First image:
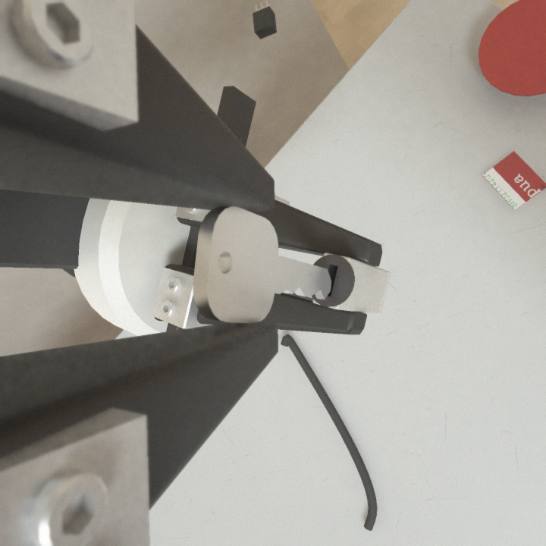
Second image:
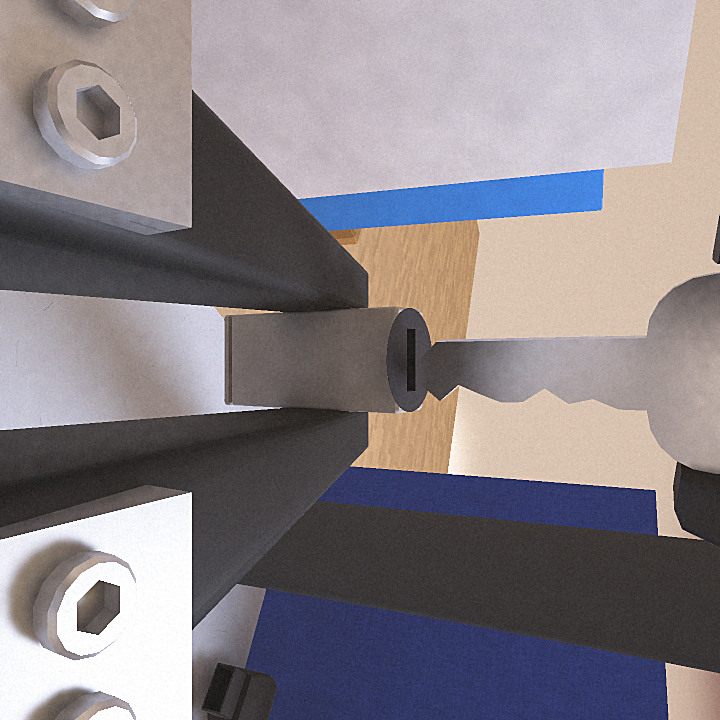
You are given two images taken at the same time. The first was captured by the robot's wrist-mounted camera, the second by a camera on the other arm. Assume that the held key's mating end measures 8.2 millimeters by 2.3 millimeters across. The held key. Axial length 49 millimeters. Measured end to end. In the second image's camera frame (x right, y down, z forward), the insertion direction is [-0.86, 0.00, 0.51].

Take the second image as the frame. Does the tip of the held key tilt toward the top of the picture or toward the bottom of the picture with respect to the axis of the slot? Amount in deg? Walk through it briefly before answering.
Tip at [420, 371]
30 mm back along its center line: [669, 373]
If it were straight, that would be at [669, 373]
The difference has a component of 0.7 px toward the top of the picture
At about 9.05 px/mm, that's 0.7 / 9.05 = 0.1 mm
Its back end leans asin(0.1 / 30) = 0° that way
So: 0°
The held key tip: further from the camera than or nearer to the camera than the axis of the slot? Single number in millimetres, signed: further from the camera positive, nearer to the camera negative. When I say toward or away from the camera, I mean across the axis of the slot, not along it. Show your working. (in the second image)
The second image: tip at [420, 371], slot at [411, 359]
The first image: tip at [327, 285], slot at [330, 280]
Let g be the gap along the axis, d the offset away from the second image's camera, and s the offset downward in the second image
s ≈ 1.5 mm
In the second image it looks 1.2 mm out along the axis: 0.9 g + 0.43 d = 1.2
In the first image it looks 0.5 mm out along the axis: 0.47 g - 0.88 d + 0.01 s = 0.5
Solving: g = 1.3 mm, d = 0.1 mm
So: 0.1
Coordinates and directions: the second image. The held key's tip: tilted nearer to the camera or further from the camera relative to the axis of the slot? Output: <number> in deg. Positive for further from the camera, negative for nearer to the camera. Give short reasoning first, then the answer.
If it were straight, the held key would be seen about 65° from end-on
It's seen about 67° from end-on
Its back end leans 67 - 65 = 2° further from the camera, so its tip points nearer to the camera
So: -2
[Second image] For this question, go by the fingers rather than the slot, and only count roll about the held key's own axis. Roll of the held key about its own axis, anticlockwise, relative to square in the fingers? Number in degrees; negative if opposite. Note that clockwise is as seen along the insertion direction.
-3
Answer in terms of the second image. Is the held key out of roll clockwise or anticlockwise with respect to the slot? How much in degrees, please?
anticlockwise, 10°
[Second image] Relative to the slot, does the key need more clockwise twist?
Yes.
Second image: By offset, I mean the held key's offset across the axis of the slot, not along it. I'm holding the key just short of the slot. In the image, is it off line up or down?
down
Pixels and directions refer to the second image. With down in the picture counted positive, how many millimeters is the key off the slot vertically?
1.5 mm
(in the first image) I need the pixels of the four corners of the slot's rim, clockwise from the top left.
[329, 264], [338, 265], [330, 297], [322, 294]
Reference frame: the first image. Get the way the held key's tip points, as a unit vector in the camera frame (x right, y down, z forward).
[0.54, 0.12, 0.83]
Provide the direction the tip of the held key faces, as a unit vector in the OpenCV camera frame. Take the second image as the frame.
[-0.88, 0.00, 0.48]
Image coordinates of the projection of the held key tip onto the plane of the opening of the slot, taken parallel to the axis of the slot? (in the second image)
[411, 371]
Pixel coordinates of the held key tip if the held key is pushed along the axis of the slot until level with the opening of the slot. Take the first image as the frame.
[329, 286]
